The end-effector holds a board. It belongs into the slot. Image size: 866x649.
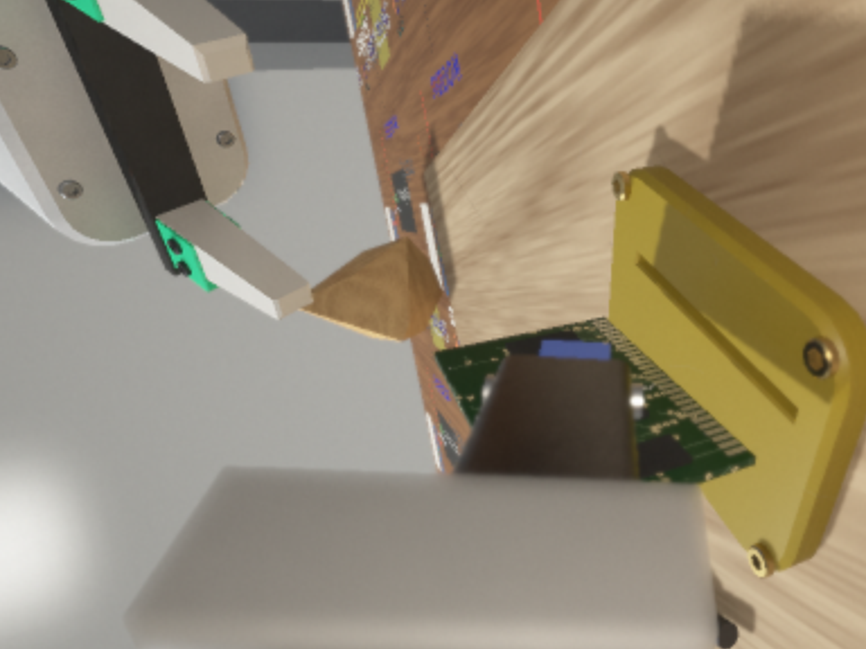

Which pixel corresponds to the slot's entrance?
[703, 324]

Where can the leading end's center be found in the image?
[668, 378]

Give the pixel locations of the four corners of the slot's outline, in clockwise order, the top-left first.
[637, 253], [795, 409], [792, 421], [636, 263]

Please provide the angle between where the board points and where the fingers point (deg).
64°

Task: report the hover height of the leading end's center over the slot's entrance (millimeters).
10 mm

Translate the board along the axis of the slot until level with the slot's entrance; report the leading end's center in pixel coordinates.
[710, 367]

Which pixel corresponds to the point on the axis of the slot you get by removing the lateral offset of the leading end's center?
[660, 334]

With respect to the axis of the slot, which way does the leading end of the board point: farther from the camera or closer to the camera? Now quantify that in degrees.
0°

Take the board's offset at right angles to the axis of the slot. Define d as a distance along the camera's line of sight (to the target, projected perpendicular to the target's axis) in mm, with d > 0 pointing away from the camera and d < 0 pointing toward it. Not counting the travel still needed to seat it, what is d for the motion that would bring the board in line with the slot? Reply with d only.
-1

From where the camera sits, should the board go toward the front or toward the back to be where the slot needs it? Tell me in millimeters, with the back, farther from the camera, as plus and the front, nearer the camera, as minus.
-1 mm

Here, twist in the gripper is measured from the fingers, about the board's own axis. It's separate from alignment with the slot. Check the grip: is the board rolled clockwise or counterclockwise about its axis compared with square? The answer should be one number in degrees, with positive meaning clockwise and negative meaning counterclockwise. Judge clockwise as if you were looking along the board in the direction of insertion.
-8

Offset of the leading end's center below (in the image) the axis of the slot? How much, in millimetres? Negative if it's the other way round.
8

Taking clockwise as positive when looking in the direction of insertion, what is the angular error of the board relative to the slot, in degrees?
-8°

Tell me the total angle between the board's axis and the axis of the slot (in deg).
0°
